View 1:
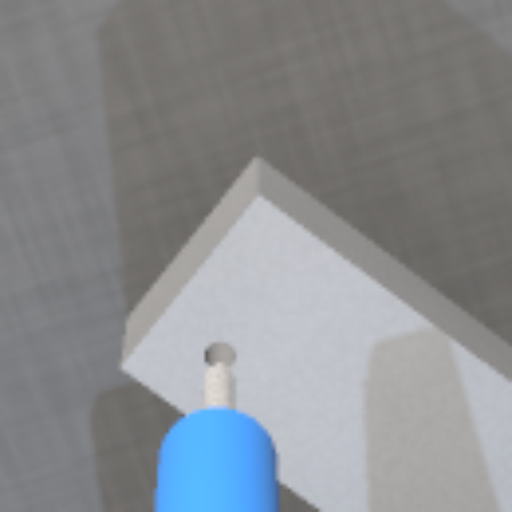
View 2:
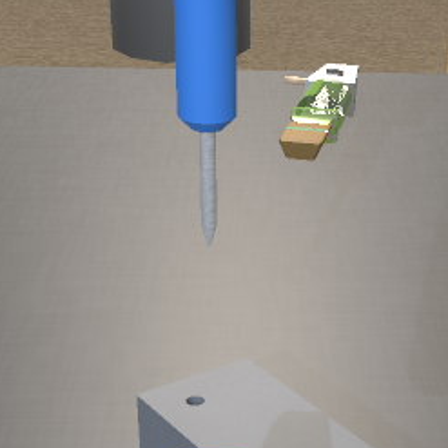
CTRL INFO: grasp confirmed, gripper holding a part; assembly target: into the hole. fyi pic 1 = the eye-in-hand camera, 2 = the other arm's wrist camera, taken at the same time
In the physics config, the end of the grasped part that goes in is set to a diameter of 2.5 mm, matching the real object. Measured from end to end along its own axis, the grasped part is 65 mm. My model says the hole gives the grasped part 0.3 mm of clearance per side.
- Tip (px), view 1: (219, 363)
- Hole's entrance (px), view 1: (220, 356)
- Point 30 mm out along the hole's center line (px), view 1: (219, 476)
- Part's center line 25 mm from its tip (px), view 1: (217, 479)
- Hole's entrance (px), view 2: (195, 400)
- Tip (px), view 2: (209, 246)
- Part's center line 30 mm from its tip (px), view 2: (206, 61)
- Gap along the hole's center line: 25 mm
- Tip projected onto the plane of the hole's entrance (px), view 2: (211, 376)
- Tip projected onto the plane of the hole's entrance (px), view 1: (220, 276)

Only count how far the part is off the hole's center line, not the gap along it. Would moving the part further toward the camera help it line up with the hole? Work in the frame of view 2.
Yes

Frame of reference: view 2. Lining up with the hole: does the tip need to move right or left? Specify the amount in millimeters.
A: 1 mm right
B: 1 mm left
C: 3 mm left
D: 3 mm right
C

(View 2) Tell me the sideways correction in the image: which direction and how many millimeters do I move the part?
Left, 3 mm
